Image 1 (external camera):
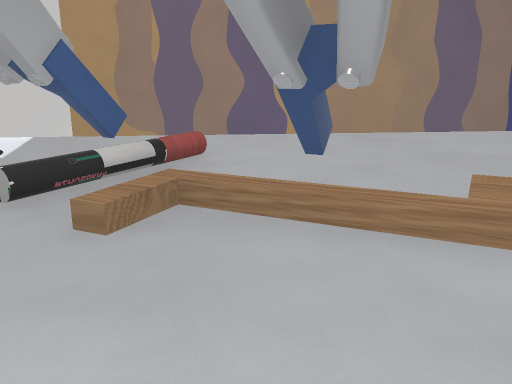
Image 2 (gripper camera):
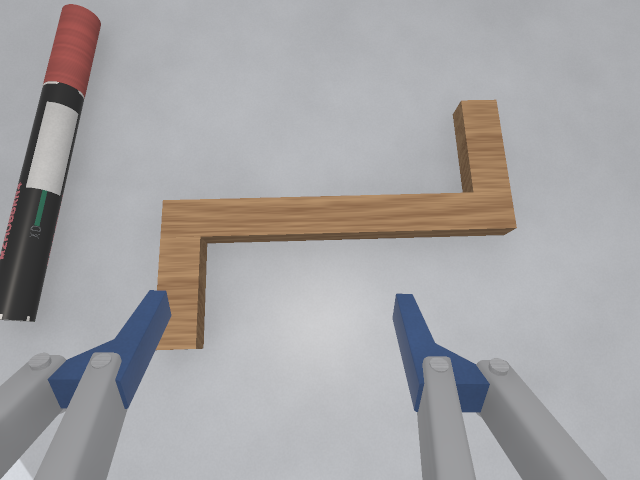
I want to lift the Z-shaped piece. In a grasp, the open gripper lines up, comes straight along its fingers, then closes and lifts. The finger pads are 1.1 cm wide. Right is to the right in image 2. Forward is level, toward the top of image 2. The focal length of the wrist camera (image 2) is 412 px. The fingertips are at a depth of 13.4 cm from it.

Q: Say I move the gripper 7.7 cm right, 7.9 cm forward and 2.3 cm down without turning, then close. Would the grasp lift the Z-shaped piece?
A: Yes

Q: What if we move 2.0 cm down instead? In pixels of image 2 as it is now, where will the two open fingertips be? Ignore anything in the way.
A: (186, 308) and (383, 311)
